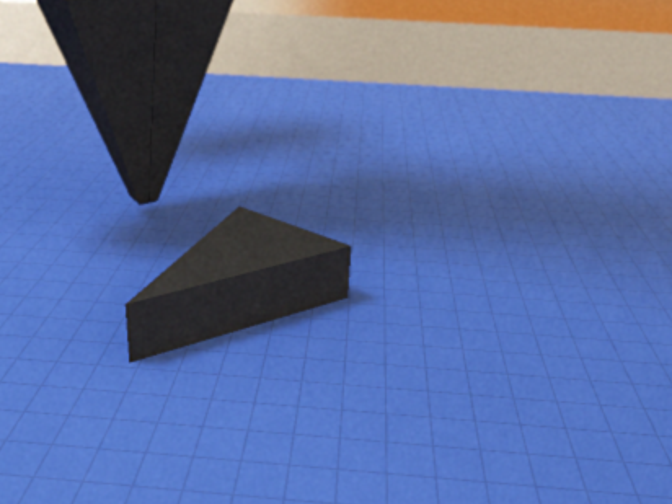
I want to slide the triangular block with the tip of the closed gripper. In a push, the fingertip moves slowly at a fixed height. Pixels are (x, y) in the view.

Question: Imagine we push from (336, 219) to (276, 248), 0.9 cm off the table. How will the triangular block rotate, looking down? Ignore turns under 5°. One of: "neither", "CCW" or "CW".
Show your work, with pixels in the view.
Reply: In the view, it goes mostly left.
The center of mass is at (244, 274). Projected to the push's height, it's at (244, 267).
The push's line passes through the center of mass.
Pushing left, through the center of mass, slides it with almost no turn.
Answer: neither
